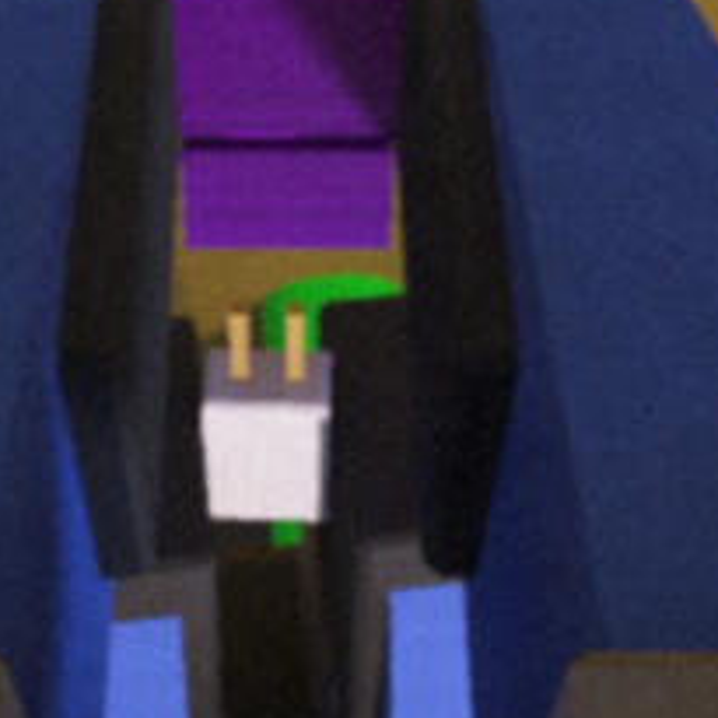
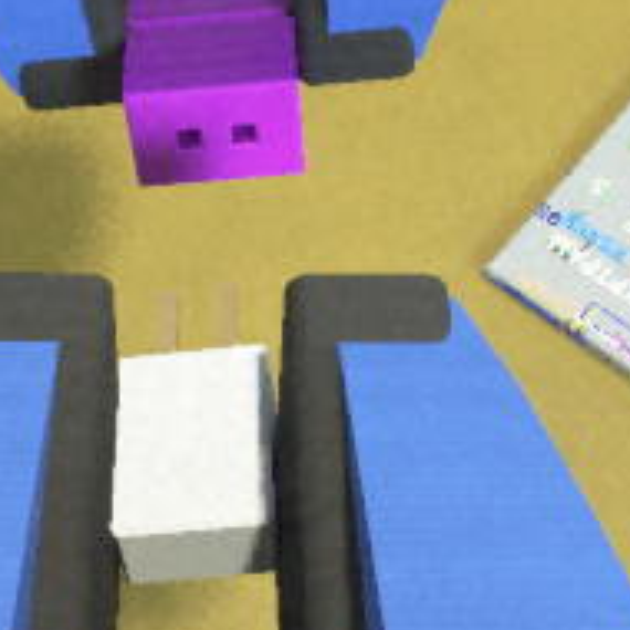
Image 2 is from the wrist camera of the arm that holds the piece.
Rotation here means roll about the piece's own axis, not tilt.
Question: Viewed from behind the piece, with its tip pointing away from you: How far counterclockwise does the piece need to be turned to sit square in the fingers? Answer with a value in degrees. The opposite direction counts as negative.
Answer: -8

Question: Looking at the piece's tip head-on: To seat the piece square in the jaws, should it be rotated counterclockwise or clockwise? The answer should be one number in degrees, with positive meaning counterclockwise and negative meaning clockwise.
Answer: 8
